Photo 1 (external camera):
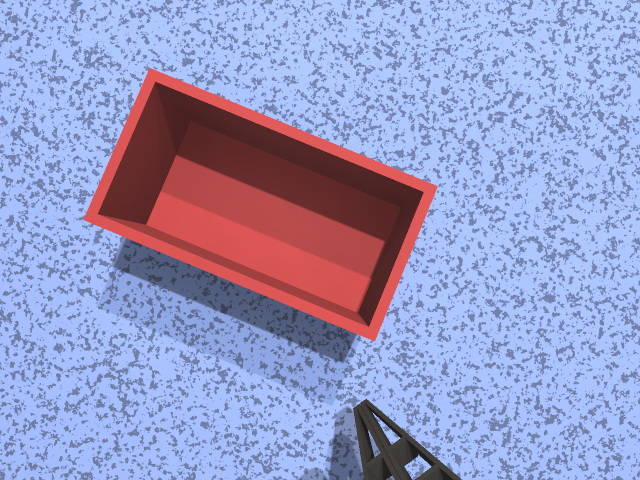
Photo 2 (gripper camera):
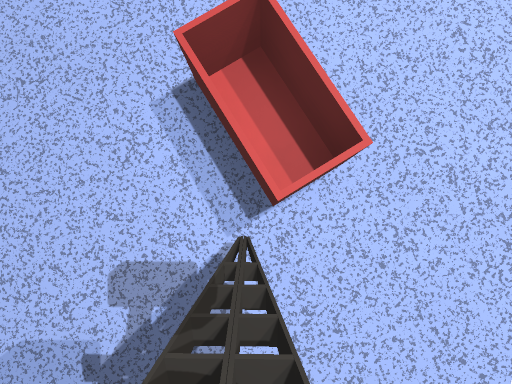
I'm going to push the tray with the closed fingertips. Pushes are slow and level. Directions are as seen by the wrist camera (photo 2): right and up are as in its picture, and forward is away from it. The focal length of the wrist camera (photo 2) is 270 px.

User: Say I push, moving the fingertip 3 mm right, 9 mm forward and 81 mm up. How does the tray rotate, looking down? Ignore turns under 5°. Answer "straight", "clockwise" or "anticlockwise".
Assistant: straight

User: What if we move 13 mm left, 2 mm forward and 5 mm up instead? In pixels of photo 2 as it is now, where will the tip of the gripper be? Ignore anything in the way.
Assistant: [223, 232]

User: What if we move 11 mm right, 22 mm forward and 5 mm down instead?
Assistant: [261, 242]

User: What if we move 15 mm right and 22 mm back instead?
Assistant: [270, 248]

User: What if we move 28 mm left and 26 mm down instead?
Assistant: [198, 282]

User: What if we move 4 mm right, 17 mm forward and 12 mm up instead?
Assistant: [250, 219]
